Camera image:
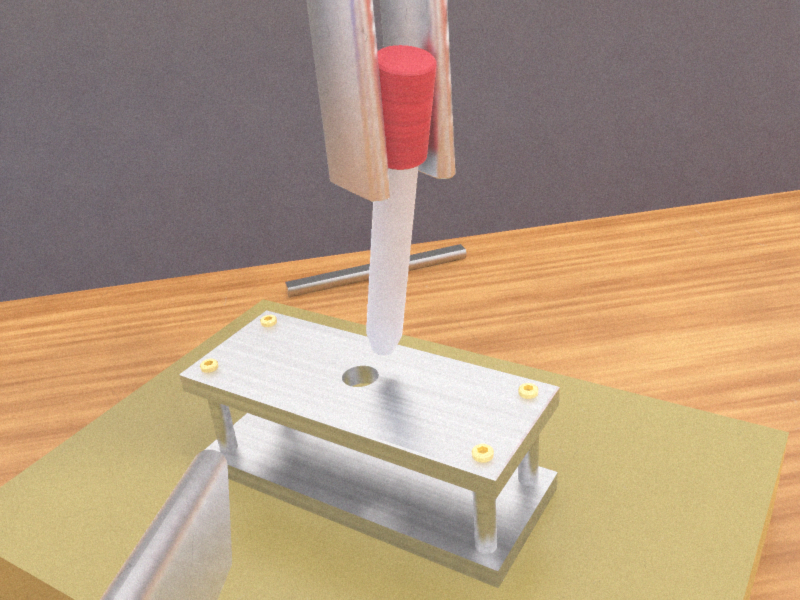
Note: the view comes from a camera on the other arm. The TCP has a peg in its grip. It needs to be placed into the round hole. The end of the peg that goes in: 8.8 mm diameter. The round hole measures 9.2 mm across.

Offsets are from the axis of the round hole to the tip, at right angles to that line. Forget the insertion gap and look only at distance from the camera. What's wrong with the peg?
Too far from the camera.

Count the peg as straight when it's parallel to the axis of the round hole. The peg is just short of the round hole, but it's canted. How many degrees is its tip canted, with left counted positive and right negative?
+7°

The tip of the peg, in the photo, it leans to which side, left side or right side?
left

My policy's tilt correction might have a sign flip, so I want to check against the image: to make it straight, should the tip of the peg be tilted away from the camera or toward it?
The tip should be tilted toward the camera.

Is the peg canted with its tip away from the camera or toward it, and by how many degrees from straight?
Tip away from the camera, 13°
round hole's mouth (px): (360, 376)
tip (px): (383, 347)
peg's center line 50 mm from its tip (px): (395, 176)
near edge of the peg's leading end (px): (383, 355)
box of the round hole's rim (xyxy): [341, 365, 378, 387]
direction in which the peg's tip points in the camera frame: [-0.07, 0.74, 0.67]
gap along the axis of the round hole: 5.5 mm
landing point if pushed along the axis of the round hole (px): (385, 365)
